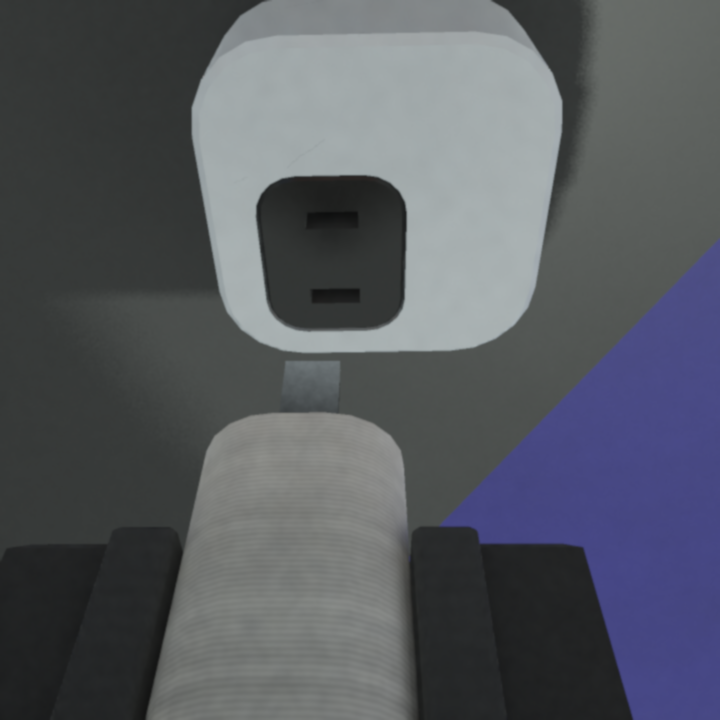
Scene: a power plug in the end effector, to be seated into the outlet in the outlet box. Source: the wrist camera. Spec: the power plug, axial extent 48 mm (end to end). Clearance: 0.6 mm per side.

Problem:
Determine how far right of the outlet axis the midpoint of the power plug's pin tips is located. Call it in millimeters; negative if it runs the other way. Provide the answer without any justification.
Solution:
-1.2
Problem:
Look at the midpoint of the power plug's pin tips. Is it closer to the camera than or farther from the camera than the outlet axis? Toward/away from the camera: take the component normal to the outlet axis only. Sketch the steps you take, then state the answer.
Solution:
Leading end at (315, 403), outlet at (333, 259)
Gap along the axis ≈ 24.5 mm
Pushed straight in, it lands at (323, 290)
Its miss has a component of 31.6 px farther from the camera
Scale that way ≈ 5.72 px/mm
Offset = 31.6 / 5.72 = 5.5 mm
Final answer: Farther
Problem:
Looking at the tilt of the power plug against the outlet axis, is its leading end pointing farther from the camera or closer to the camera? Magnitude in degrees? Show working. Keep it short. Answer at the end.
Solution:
Leading end at (315, 403)
30 mm back along its center line: (299, 632)
If it were straight, that would be at (299, 632)
The difference has a component of 0.1 px closer to the camera
At about 5.75 px/mm, that's 0.1 / 5.75 = 0.0 mm
Its tail end leans asin(0.0 / 30) = 0° that way
Final answer: 0 degrees
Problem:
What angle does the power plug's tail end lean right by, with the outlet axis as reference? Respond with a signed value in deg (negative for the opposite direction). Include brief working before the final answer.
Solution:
Leading end at (315, 403)
30 mm back along its center line: (299, 632)
If it were straight, that would be at (299, 632)
The difference has a component of 0.2 px right
At about 11.13 px/mm, that's 0.2 / 11.13 = 0.0 mm
Its tail end leans asin(0.0 / 30) = 0° that way
Final answer: 0
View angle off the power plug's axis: 43 degrees
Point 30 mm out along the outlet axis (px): (325, 401)
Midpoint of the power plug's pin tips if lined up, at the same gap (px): (327, 369)
